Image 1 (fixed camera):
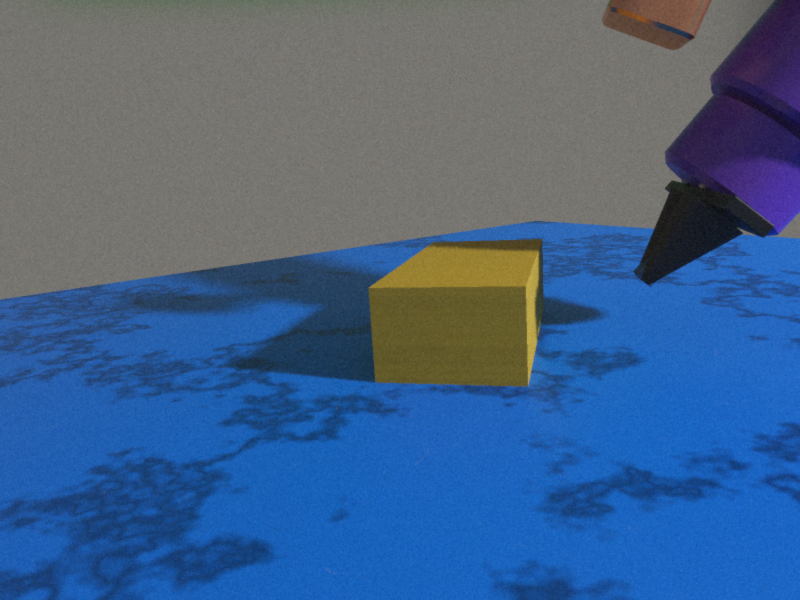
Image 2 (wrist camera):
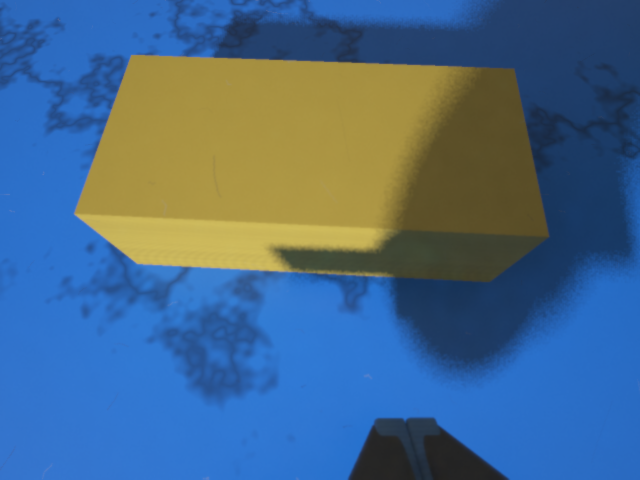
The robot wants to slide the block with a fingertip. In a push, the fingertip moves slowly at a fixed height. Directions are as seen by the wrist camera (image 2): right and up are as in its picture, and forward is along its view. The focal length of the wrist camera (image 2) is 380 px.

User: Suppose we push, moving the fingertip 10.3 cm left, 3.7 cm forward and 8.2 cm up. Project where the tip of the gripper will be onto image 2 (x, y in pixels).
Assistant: (85, 142)

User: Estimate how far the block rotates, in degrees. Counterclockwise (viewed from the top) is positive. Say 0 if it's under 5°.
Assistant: -21
